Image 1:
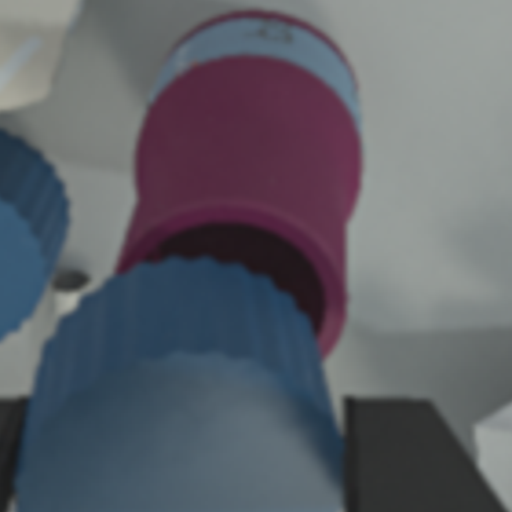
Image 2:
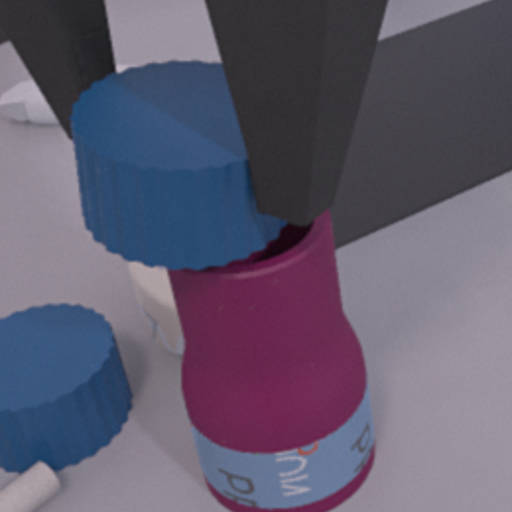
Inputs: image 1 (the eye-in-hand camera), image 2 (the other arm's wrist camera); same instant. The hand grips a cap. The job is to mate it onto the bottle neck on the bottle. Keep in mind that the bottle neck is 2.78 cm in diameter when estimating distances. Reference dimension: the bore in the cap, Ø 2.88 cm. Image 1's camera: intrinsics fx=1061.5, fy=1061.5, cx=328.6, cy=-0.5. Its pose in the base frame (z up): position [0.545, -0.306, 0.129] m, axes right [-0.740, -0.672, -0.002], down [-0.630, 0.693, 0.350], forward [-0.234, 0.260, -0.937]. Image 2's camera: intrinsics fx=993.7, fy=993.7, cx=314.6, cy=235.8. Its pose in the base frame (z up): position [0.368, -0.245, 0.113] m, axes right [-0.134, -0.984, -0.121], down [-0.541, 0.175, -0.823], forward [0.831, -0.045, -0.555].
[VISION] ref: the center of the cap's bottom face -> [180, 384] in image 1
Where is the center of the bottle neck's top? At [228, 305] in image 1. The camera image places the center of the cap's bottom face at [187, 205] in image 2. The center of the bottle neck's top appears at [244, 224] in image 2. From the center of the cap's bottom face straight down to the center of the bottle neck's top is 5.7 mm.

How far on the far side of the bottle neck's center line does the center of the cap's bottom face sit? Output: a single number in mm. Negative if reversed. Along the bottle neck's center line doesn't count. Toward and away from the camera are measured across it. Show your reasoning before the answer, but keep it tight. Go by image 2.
Image 2: leading end at [187, 205], bottle neck at [244, 224]
Image 1: leading end at [180, 384], bottle neck at [228, 305]
Let g be the gap along the axis, d the offset away from image 2's camera, and s the offset to the right in image 2
s ≈ -8.3 mm
In image 2 it looks 4.6 mm out along the axis: 0.84 g + 0.54 d + 0.02 s = 4.6
In image 1 it looks -4.1 mm across the axis (right is positive): -0.86 d + 0.5 s = -4.1
Solving: g = 5.7 mm, d = -0.1 mm
So: -0.1

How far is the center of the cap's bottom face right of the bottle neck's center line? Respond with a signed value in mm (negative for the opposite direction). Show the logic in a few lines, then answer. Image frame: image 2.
Leading end at [187, 205], bottle neck at [244, 224]
Gap along the axis ≈ 5.7 mm
Pushed straight on, it lands at [194, 235]
Its miss has a component of 51.7 px left
Scale that way ≈ 6.26 px/mm
Offset = 51.7 / 6.26 = 8.3 mm
So: -8.3

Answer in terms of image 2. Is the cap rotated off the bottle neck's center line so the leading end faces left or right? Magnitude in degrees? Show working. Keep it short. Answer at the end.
Leading end at [187, 205]
10 mm back along its center line: [184, 151]
If it were straight, that would be at [174, 150]
The difference has a component of 9.8 px right
At about 6.66 px/mm, that's 9.8 / 6.66 = 1.5 mm
Its rear end leans asin(1.5 / 10) = 9° that way, so its leading end points left
So: Left, 9°

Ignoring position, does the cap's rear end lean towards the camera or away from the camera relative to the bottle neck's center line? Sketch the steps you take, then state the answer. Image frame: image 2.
Leading end at [187, 205]
10 mm back along its center line: [184, 151]
If it were straight, that would be at [174, 150]
The difference has a component of 2.5 px towards the camera
At about 3.08 px/mm, that's 2.5 / 3.08 = 0.8 mm
Its rear end leans asin(0.8 / 10) = 5° that way, so its leading end points away from the camera
So: Towards

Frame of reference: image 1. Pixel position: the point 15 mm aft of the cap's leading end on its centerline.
[183, 479]

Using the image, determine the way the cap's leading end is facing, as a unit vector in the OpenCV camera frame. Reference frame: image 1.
[-0.15, -0.28, 0.95]

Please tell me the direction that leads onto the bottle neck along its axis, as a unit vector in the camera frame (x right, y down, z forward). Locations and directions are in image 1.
[0.00, -0.35, 0.94]

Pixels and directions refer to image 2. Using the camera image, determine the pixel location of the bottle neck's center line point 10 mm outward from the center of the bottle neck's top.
[234, 171]

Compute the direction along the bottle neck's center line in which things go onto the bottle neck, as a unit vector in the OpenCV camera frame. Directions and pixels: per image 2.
[0.12, 0.82, 0.56]

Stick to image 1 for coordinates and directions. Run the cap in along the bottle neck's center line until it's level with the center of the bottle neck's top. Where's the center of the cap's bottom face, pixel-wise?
[187, 351]
